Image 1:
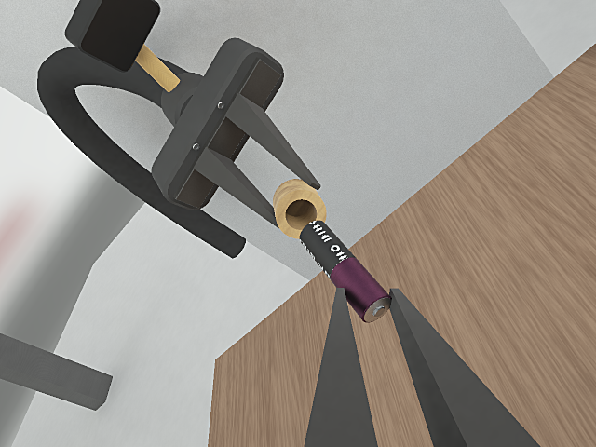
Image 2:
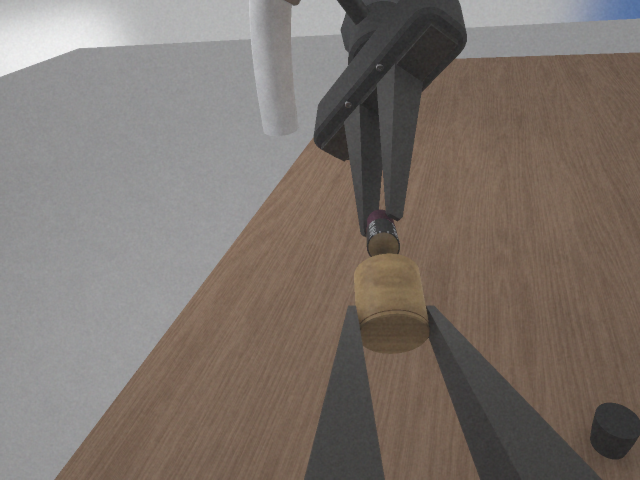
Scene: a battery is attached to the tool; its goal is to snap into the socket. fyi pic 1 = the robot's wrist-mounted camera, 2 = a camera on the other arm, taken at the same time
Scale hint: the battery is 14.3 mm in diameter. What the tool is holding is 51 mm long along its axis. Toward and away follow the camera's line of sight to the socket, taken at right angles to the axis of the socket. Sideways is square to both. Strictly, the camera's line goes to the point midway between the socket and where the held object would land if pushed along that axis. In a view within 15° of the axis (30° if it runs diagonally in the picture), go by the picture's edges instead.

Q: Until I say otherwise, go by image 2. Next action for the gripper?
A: Tilt the battery's tail end 32° closer to the camera, pivoting on its tip. Move the battery 4.2 mm closer to the camera. Then slide it straight in.
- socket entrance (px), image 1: (301, 214)
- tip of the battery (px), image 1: (312, 232)
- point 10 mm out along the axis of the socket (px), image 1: (303, 220)
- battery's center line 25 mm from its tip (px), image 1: (342, 267)
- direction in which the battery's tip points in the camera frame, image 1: [-0.48, -0.58, 0.66]
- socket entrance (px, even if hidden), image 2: (386, 275)
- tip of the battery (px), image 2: (383, 247)
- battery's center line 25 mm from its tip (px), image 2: (381, 233)
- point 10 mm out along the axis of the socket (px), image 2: (384, 256)
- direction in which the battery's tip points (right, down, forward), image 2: [-0.10, 0.24, -0.97]
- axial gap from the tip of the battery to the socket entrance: 19.0 mm
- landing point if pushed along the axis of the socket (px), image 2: (387, 282)
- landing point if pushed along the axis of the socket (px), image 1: (307, 220)
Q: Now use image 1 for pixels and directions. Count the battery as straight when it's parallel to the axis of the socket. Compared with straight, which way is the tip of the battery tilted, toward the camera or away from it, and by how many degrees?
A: Toward the camera, 30°
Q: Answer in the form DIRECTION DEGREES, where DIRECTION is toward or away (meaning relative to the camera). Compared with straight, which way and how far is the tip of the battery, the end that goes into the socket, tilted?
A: toward 30
